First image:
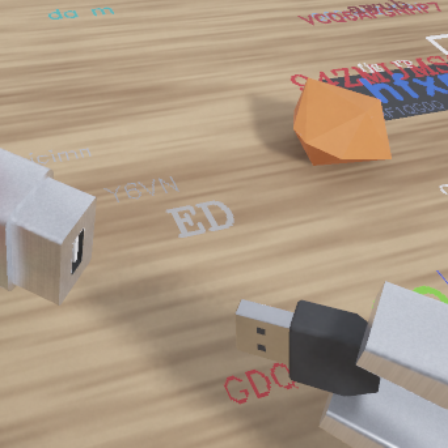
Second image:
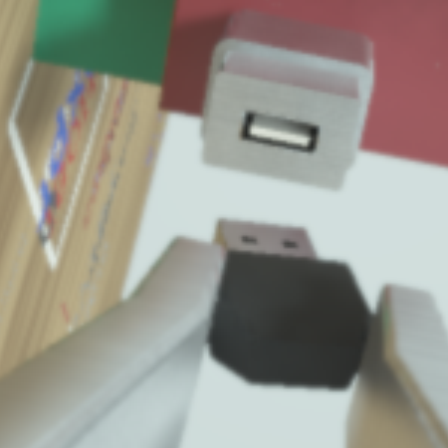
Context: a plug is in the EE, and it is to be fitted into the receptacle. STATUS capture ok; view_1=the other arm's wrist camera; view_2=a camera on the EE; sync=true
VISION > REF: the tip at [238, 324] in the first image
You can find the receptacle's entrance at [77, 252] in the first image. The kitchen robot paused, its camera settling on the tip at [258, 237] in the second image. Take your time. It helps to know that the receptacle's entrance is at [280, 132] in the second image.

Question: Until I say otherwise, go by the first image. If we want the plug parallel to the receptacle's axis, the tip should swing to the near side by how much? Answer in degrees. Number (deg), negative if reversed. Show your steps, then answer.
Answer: If it were straight, the plug would be seen about 89° from end-on
It's seen about 77° from end-on
Its tail end leans 89 - 77 = 12° to the near side, so its tip points to the far side
Final answer: 12
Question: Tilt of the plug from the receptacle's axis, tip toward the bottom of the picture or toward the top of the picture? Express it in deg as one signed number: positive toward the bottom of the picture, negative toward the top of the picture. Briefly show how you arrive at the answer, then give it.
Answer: Tip at [238, 324]
20 mm back along its center line: [332, 350]
If it were straight, that would be at [328, 364]
The difference has a component of 14.7 px toward the top of the picture
At about 4.89 px/mm, that's 14.7 / 4.89 = 3.0 mm
Its tail end leans asin(3.0 / 20) = 9° that way, so its tip points toward the bottom of the picture
Final answer: 9
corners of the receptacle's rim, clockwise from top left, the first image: [84, 227], [81, 261], [71, 276], [73, 242]
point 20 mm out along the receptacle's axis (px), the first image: [154, 286]
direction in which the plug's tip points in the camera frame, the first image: [-0.89, -0.14, 0.43]
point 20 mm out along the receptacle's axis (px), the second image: [270, 178]
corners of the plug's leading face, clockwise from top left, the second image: [217, 216], [306, 226], [298, 257], [210, 247]
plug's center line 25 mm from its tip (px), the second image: [294, 342]
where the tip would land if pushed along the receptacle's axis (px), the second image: [281, 132]
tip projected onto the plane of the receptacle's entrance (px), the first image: [77, 251]
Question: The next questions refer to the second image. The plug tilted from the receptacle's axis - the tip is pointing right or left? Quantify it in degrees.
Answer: left, 15°
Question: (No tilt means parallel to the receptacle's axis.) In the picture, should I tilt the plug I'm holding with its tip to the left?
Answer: No
